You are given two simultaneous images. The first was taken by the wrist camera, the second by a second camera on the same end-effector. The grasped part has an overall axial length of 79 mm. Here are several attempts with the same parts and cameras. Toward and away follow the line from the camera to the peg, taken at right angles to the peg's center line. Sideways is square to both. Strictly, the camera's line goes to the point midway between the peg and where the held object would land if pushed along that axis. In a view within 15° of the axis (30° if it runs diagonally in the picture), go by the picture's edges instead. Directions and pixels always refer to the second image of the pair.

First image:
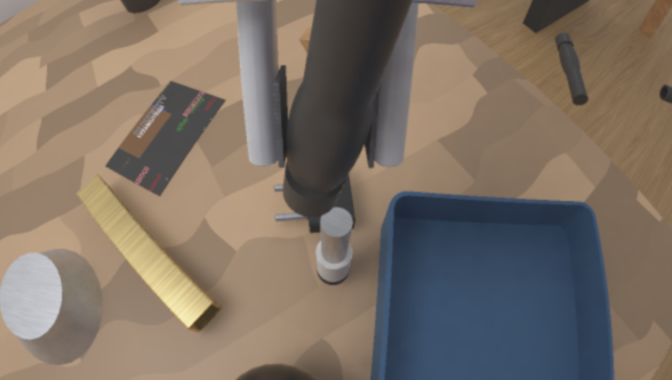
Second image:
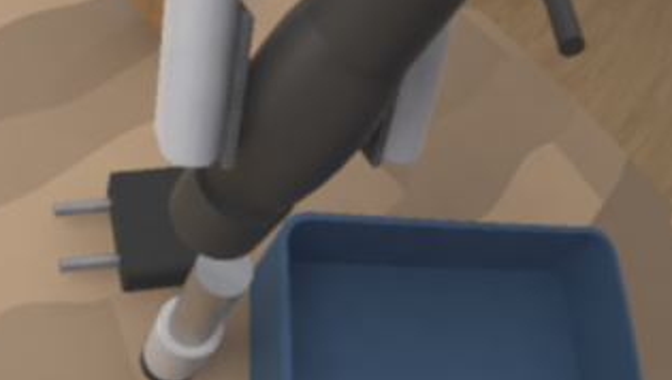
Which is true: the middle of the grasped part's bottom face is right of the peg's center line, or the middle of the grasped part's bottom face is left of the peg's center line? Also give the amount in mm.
Left, 5.9 mm
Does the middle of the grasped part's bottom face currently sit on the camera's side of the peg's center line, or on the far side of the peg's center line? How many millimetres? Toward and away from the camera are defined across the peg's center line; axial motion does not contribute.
Camera's side, 6.8 mm
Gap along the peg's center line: 31.1 mm

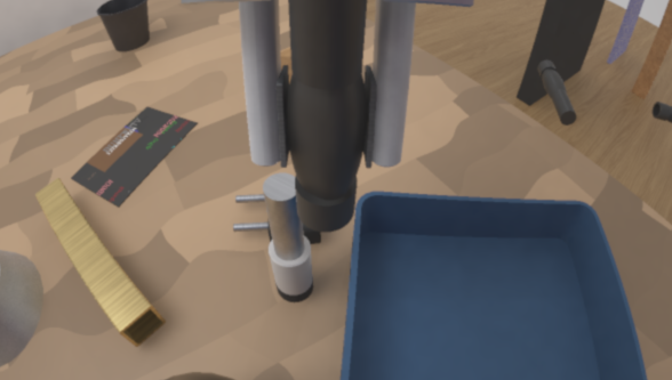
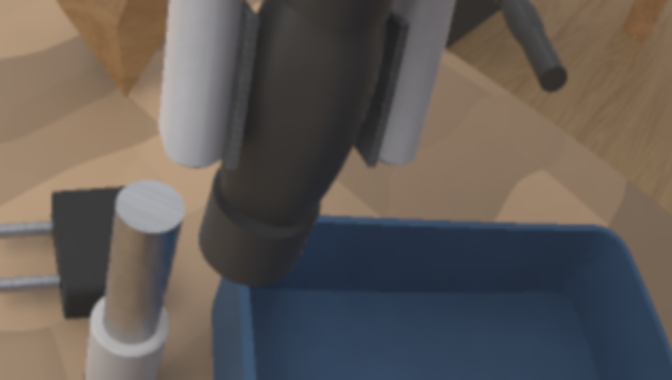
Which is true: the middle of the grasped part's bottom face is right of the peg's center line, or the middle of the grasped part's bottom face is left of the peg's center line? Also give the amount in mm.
Right, 17.7 mm
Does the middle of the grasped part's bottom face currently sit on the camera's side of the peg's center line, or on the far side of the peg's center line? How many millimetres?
Camera's side, 6.8 mm
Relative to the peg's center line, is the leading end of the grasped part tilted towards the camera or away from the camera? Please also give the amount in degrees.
Away, 2°
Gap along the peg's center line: 4.1 mm
